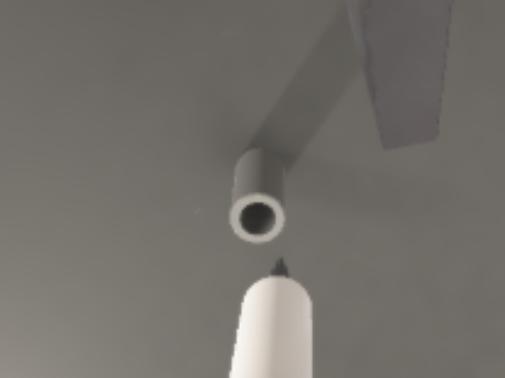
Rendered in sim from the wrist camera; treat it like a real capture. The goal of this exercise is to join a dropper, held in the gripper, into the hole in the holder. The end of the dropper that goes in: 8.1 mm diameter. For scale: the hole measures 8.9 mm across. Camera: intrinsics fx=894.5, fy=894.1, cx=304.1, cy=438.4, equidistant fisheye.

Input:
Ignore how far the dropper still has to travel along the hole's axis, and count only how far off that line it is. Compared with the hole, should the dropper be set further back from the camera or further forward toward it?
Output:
Further back
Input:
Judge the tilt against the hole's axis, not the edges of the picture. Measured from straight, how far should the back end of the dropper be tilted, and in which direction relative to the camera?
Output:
9°, away from the camera
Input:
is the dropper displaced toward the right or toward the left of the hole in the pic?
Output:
toward the right
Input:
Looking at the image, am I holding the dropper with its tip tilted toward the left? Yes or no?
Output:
No
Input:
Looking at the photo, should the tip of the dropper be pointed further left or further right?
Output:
It should be pointed further left.
